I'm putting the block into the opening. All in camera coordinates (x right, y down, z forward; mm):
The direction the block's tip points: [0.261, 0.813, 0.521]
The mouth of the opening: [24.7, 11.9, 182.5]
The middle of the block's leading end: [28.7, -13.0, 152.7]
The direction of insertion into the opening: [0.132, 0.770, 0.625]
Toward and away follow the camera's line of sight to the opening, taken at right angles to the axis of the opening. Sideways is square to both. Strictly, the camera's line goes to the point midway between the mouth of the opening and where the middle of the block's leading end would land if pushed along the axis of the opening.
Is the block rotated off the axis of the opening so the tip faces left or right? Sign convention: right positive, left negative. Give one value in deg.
+8
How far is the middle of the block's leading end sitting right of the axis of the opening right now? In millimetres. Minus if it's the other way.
+10
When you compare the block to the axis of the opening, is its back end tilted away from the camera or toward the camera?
away
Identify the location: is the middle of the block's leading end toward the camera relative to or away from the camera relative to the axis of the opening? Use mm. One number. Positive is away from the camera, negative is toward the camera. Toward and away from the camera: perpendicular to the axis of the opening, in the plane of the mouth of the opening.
-7
